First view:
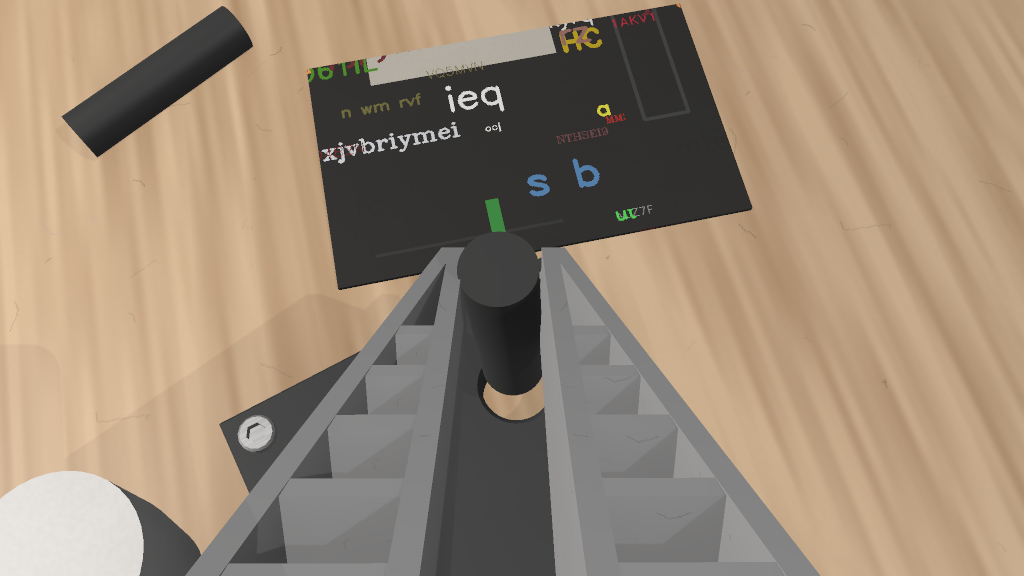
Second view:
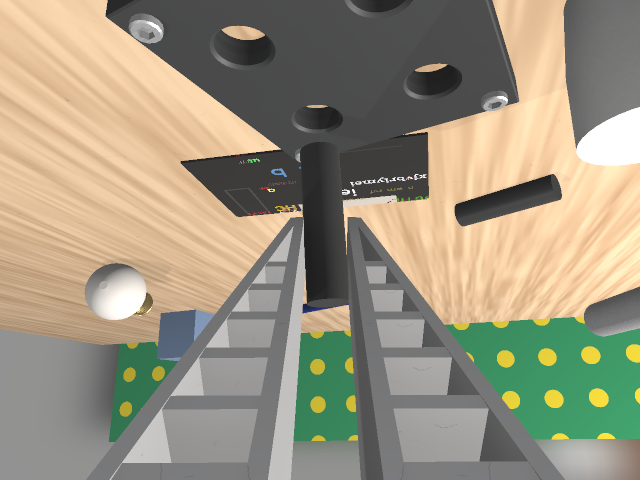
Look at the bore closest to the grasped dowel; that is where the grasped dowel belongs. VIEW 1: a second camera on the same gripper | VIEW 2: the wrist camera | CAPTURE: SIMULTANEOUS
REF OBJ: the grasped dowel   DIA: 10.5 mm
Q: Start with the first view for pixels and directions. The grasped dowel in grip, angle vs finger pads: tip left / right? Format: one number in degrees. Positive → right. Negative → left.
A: 3

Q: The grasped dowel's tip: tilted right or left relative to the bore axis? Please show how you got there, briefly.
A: Tip at (513, 365)
30 mm back along its center line: (503, 300)
If it were straight, that would be at (511, 300)
The difference has a component of 8.4 px left
At about 7.23 px/mm, that's 8.4 / 7.23 = 1.2 mm
Its rear end leans asin(1.2 / 30) = 2° that way, so its tip points right
Final answer: Right

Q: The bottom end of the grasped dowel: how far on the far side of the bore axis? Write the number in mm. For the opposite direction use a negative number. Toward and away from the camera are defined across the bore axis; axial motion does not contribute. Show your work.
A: The first view: tip at (513, 365), bore at (516, 384)
The second view: tip at (319, 151), bore at (317, 119)
Let g be the gap along the axis, d the offset away from the first view's camera, and s the offset to the right in the first view
s ≈ -0.5 mm
In the first view it looks 3.3 mm out along the axis: 0.28 g + 0.96 d = 3.3
In the second view it looks 8.3 mm out along the axis: 0.85 g + 0.53 d + 0.01 s = 8.3
Solving: g = 9.3 mm, d = 0.7 mm
Final answer: 0.7
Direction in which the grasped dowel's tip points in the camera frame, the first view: [0.05, 0.38, 0.92]
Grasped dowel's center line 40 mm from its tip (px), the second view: (328, 299)
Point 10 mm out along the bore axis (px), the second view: (317, 152)
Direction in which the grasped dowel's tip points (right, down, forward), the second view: [-0.06, -0.95, 0.32]
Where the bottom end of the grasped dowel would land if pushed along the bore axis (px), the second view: (318, 121)
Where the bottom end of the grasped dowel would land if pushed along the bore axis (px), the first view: (513, 381)

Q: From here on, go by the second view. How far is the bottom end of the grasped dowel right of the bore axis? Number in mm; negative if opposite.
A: 0.5
